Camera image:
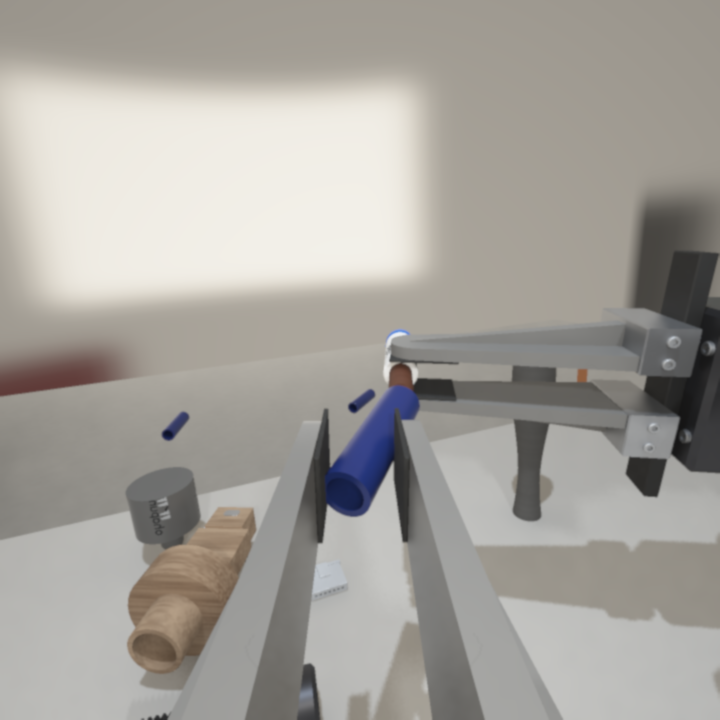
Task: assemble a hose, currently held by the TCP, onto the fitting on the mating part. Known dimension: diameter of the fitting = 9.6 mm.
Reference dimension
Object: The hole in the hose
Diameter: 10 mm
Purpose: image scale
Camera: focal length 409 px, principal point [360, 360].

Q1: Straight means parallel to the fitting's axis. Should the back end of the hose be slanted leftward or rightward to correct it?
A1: It should be slanted rightward.
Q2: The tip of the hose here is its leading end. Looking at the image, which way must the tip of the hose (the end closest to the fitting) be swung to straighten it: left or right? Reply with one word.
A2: left
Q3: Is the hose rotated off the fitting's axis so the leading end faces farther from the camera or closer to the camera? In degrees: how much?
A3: 5 degrees closer
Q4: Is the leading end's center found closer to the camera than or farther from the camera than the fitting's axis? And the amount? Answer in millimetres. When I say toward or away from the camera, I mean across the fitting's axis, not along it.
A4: 0.1 mm closer
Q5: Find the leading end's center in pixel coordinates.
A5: [400, 402]
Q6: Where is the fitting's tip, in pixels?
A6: [401, 392]
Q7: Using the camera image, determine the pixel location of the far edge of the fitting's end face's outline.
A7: [401, 402]
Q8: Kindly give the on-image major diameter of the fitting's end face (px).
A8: 20
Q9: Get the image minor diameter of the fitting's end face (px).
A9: 19
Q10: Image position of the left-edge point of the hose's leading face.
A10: [382, 400]
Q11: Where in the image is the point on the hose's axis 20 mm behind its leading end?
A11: [382, 433]
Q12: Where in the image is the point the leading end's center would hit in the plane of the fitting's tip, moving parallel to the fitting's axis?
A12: [400, 392]
